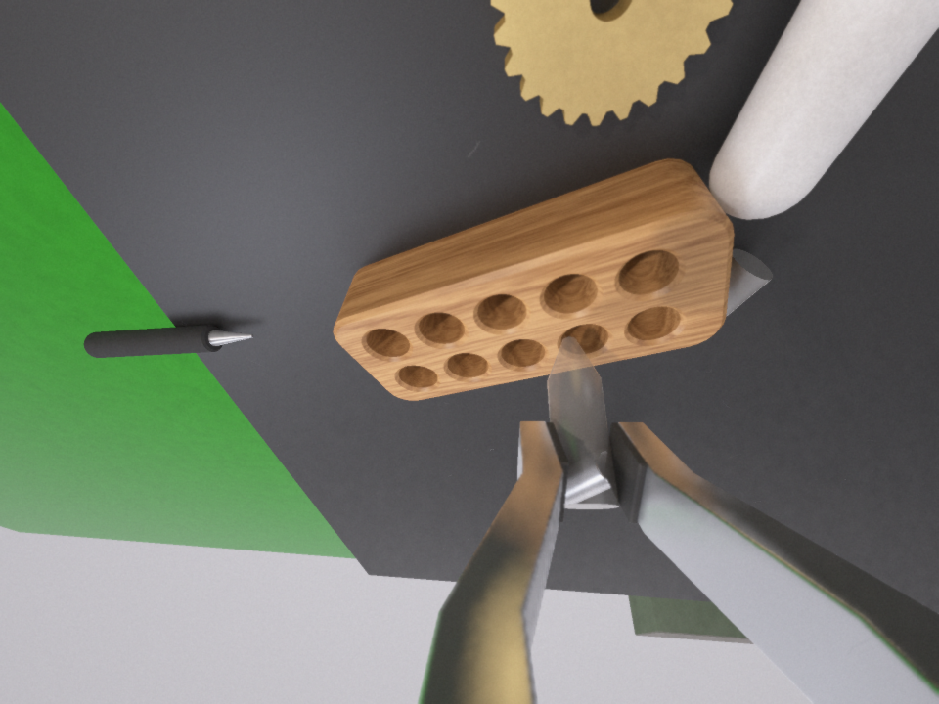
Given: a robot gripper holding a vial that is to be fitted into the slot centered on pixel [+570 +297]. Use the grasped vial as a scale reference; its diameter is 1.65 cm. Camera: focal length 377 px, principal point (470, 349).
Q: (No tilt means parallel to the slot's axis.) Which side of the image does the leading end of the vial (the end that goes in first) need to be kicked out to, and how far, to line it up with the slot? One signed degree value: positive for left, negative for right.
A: 2°

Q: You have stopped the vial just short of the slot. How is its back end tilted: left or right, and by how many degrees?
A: Left, 2°

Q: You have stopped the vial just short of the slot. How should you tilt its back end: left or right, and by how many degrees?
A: Right, 2°

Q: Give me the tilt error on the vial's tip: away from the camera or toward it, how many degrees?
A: Toward the camera, 12°

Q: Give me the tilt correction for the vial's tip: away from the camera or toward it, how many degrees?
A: Away from the camera, 12°

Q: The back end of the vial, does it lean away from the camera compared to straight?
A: Yes

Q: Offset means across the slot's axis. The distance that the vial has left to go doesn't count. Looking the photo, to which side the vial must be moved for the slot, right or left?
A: Right

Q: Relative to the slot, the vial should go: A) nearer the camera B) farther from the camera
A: A

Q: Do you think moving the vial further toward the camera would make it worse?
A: No

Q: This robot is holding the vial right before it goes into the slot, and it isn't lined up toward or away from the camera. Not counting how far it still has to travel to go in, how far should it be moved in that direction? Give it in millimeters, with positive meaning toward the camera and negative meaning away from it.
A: +11 mm
